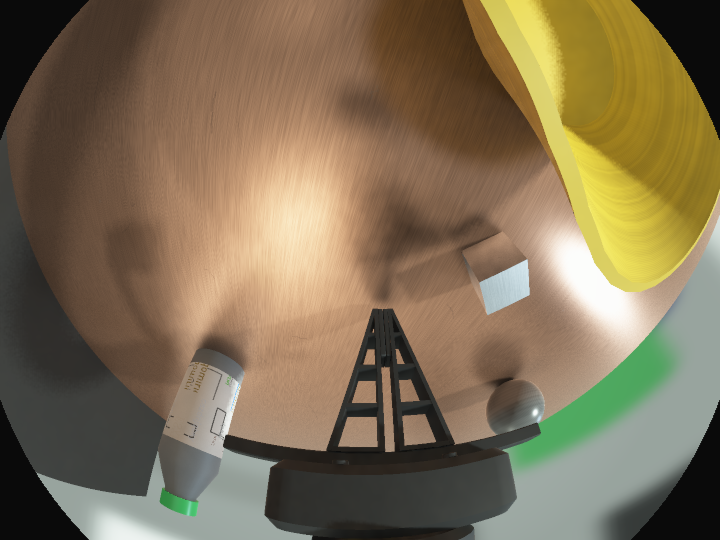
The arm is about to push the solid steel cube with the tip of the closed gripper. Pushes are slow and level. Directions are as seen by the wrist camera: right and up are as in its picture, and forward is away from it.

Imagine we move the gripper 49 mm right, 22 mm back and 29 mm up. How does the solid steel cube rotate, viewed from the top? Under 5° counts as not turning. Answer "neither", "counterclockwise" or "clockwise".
clockwise

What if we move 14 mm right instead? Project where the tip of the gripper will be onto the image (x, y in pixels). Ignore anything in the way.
(408, 315)
